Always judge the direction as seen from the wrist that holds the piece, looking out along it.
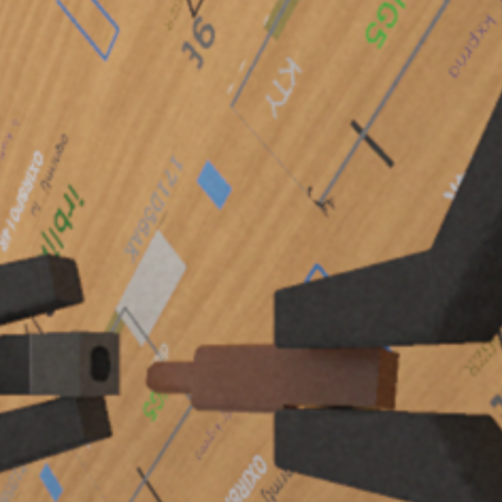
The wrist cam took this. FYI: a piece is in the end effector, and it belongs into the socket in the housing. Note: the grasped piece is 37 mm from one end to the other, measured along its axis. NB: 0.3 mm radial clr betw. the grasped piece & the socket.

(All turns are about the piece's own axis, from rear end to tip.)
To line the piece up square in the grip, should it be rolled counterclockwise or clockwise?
counterclockwise
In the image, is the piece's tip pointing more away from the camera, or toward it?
away
